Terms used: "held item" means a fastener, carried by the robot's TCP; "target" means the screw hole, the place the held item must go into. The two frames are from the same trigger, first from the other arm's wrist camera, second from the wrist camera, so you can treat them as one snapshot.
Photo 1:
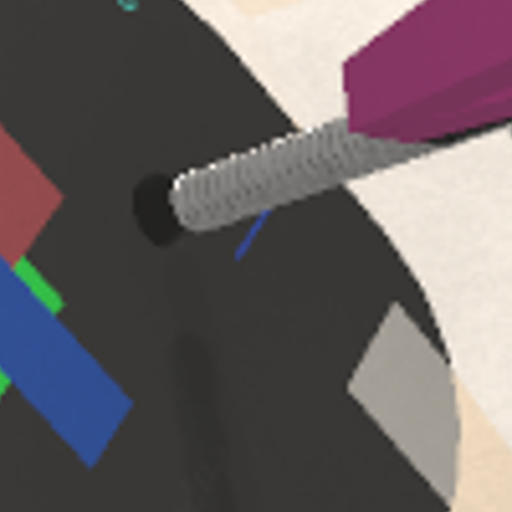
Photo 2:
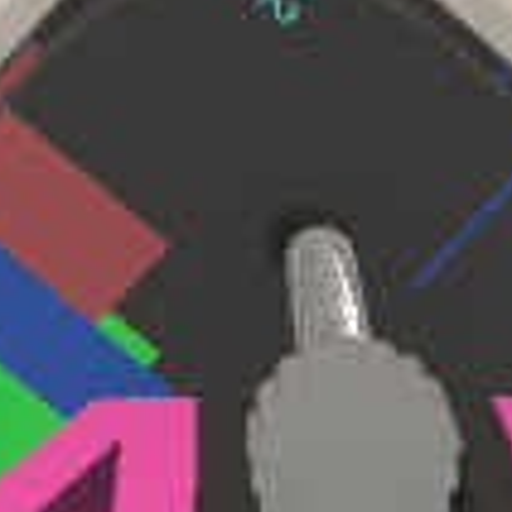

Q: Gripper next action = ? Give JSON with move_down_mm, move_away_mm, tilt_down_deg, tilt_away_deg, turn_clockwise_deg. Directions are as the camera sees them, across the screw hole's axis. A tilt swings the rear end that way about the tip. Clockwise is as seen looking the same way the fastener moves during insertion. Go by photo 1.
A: {"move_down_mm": -0.3, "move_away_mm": -0.4, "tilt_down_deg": 0, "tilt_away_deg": 0, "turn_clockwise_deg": 0}
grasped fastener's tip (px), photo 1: [192, 203]
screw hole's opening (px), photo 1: [162, 210]
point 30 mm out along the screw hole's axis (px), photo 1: [507, 85]
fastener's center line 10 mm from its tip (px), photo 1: [299, 165]
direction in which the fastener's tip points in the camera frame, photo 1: [-0.64, 0.27, 0.72]
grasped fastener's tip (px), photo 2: [319, 257]
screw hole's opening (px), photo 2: [309, 244]
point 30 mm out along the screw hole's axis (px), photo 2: [336, 416]
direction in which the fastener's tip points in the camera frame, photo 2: [0.00, -0.21, 0.98]
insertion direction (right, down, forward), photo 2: [0.00, -0.21, 0.98]
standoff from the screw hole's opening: 0.002 m
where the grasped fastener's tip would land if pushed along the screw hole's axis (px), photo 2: [317, 246]
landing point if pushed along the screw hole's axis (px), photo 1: [168, 212]
